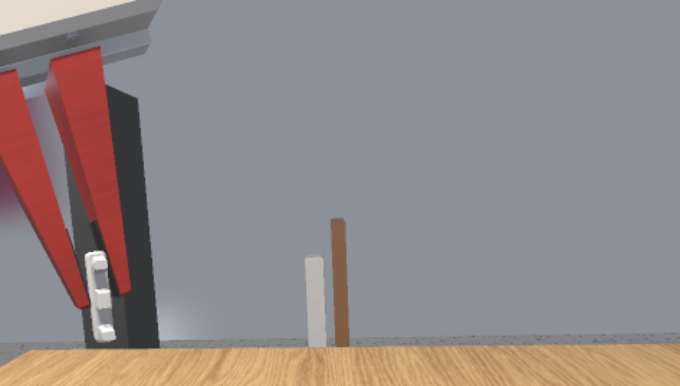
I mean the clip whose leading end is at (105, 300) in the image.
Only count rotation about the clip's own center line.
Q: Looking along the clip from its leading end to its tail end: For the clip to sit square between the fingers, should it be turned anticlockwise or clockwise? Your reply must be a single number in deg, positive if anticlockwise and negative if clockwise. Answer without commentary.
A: 12
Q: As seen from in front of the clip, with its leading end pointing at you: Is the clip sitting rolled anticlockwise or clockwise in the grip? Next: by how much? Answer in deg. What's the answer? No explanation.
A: 12° clockwise
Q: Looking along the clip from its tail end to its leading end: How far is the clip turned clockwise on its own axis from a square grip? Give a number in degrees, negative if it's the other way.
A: -12
